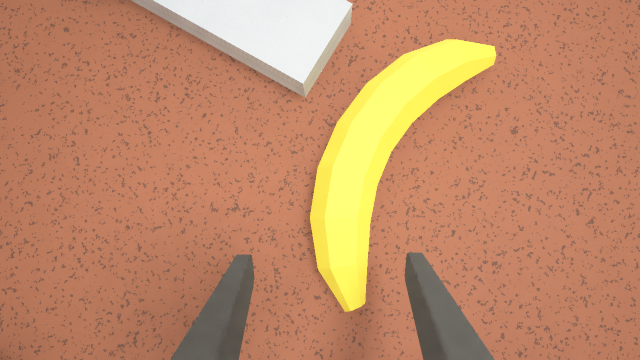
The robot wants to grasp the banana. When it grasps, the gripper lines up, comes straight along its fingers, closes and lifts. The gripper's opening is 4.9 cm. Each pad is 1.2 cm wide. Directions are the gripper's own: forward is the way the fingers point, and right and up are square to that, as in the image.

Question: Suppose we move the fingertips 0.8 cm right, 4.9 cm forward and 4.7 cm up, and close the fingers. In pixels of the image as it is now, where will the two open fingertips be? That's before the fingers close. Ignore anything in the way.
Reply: [281, 85] and [412, 83]

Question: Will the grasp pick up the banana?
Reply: No.

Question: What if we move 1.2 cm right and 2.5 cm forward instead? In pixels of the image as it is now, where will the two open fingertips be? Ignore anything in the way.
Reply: [296, 224] and [426, 222]

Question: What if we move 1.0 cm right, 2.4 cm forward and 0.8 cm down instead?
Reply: [291, 242] and [419, 241]

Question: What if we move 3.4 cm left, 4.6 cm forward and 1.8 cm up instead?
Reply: [183, 160] and [304, 158]

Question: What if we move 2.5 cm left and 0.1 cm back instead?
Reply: [174, 269] and [326, 267]
